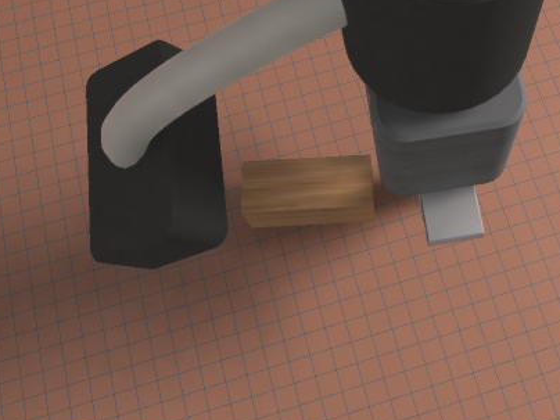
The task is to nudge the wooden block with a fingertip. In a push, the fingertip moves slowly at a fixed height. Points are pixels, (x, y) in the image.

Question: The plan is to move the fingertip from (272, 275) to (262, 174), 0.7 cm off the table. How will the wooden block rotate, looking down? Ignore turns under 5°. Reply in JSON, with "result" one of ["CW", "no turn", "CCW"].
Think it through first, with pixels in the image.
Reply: In the image, it goes mostly up.
The center of mass is at (310, 191). Projected to the push's height, it's at (311, 195).
The push's line passes left of the center of mass.
Pushing up, left of the center of mass, turns it clockwise.
Answer: {"result": "CW"}
